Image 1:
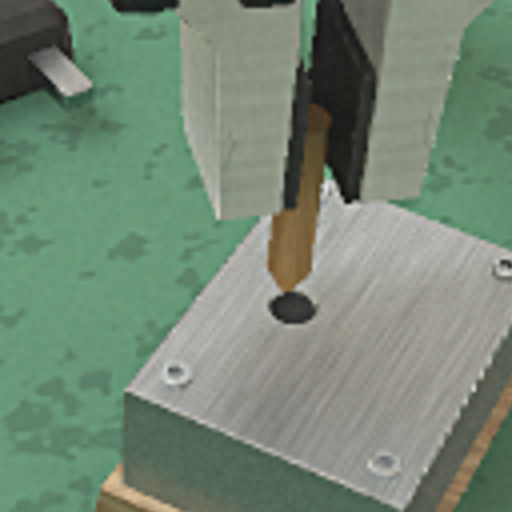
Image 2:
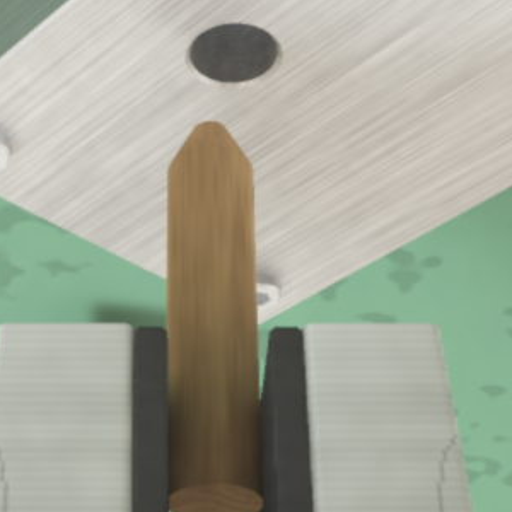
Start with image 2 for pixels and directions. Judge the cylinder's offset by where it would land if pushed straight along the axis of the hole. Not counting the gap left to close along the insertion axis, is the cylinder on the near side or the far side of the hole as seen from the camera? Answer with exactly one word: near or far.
far
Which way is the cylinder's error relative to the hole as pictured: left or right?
Left
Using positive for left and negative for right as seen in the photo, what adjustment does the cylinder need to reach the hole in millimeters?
-2.1 mm
